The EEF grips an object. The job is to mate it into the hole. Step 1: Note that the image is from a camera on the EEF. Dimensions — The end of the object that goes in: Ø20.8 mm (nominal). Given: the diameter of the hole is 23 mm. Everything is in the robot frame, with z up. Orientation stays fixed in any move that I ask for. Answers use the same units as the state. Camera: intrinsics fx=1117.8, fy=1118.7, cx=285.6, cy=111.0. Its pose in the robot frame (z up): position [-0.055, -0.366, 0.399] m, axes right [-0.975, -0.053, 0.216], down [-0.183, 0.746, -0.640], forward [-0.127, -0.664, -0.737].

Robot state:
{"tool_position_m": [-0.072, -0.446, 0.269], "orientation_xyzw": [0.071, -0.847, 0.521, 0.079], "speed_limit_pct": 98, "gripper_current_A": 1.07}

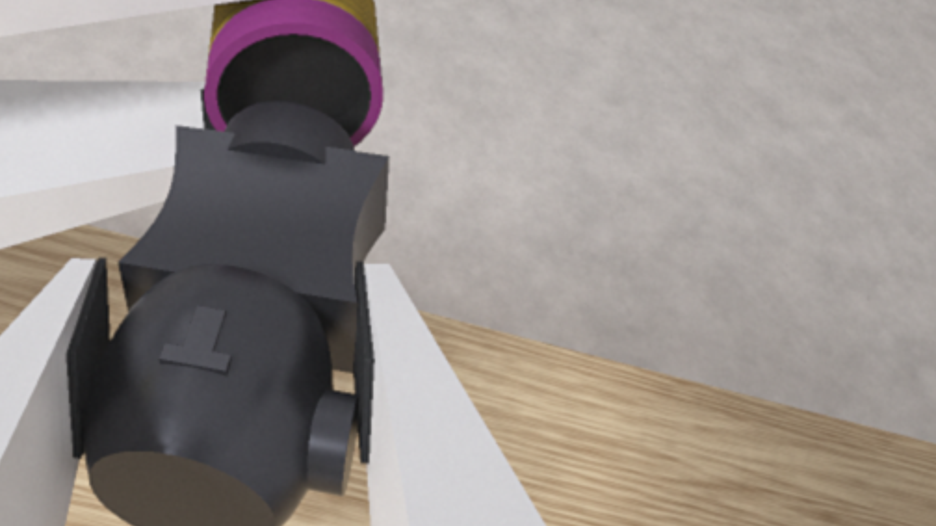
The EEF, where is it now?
[-0.072, -0.446, 0.269]
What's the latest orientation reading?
[0.071, -0.847, 0.521, 0.079]
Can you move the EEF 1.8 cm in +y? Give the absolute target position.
[-0.072, -0.428, 0.269]
